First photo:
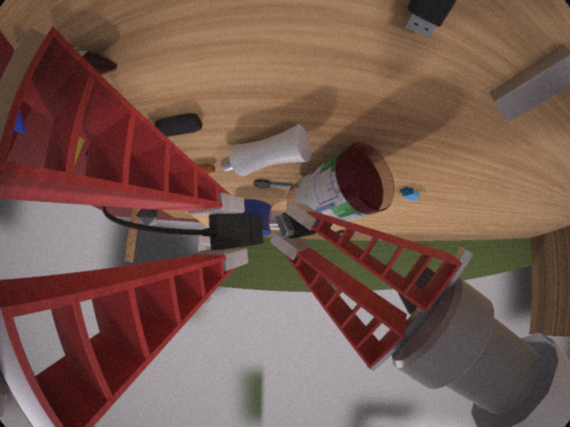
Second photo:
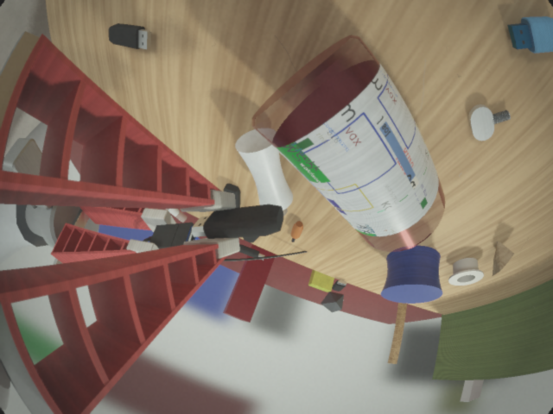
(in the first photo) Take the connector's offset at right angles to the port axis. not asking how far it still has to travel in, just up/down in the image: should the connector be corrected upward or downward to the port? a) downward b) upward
a
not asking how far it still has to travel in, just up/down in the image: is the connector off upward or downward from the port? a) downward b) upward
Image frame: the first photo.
b
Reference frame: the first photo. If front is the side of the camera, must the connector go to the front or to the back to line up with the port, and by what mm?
To the back, 9.5 mm.
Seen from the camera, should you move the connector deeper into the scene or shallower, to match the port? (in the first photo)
Deeper
